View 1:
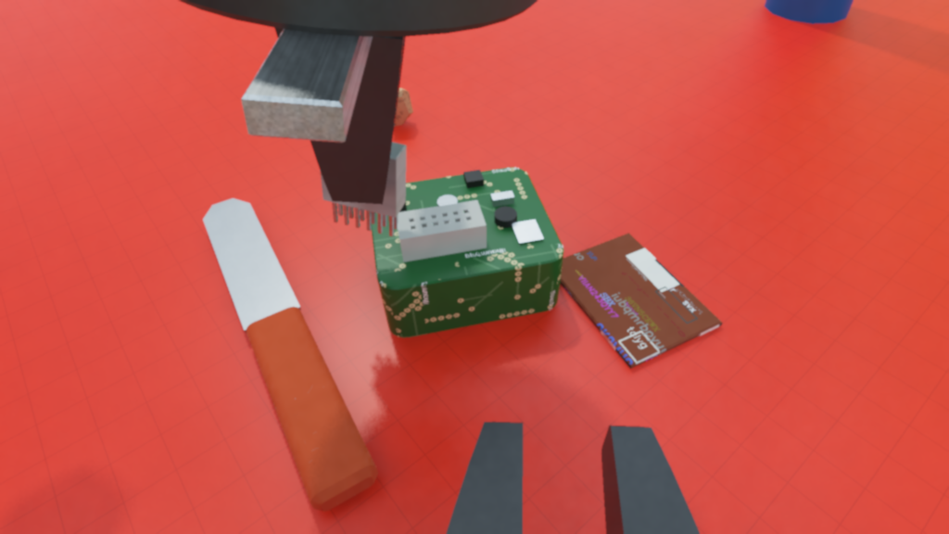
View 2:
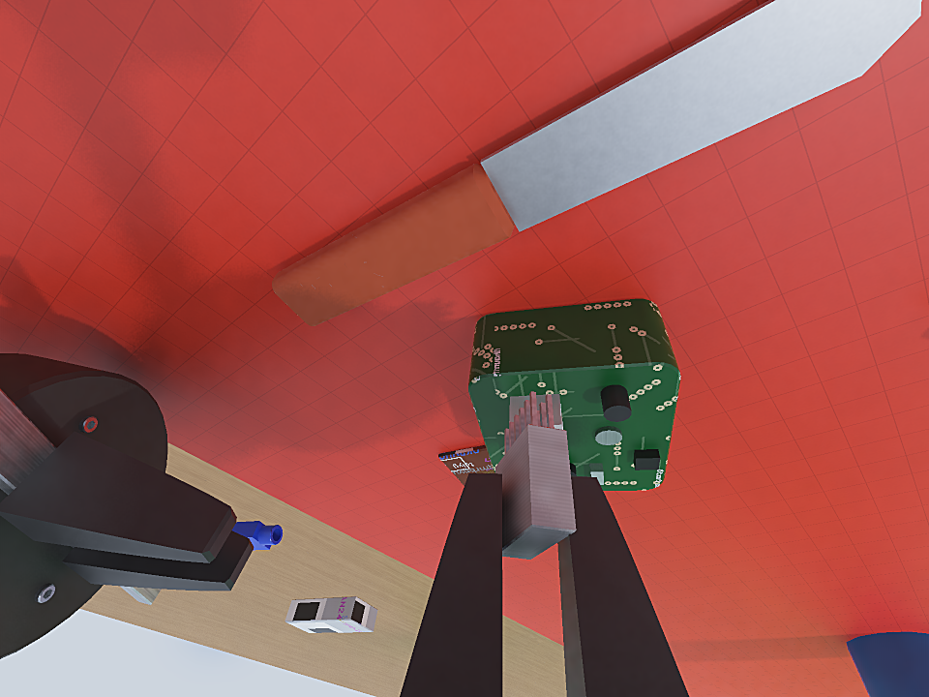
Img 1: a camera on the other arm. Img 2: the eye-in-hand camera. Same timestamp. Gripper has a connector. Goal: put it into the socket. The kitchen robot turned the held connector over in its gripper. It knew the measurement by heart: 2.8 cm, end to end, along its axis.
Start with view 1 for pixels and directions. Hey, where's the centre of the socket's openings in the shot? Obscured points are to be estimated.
(439, 219)
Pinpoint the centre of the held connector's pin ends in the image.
(365, 224)
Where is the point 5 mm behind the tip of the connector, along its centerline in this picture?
(365, 211)
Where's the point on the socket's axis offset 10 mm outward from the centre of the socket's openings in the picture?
(437, 193)
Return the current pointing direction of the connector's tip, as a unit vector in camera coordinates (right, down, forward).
[-0.11, 0.73, 0.68]
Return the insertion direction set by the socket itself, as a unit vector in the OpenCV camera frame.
[0.02, 0.70, 0.71]
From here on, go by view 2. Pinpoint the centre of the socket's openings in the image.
(540, 455)
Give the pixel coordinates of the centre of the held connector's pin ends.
(526, 413)
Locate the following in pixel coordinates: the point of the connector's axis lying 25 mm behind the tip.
(531, 528)
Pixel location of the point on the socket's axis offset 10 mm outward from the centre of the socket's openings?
(541, 490)
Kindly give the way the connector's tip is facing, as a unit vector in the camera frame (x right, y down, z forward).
[0.06, -0.78, 0.62]
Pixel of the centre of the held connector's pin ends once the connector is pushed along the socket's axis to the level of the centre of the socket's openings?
(526, 402)
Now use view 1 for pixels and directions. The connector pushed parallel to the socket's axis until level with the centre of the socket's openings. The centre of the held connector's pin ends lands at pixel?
(367, 232)
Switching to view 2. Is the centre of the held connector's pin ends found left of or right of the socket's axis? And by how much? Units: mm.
Left, 3 mm
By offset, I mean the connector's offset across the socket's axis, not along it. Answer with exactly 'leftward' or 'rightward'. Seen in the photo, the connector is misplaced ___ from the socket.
leftward
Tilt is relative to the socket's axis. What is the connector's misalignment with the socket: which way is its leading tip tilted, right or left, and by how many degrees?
Left, 2 degrees
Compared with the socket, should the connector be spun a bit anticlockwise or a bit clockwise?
anticlockwise
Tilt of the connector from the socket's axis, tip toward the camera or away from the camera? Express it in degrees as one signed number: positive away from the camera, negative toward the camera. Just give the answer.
-8
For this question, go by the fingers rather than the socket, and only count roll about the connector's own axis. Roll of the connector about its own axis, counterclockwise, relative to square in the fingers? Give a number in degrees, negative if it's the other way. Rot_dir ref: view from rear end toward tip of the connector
-16
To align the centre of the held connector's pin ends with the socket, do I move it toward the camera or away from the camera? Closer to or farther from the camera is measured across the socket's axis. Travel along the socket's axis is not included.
Away
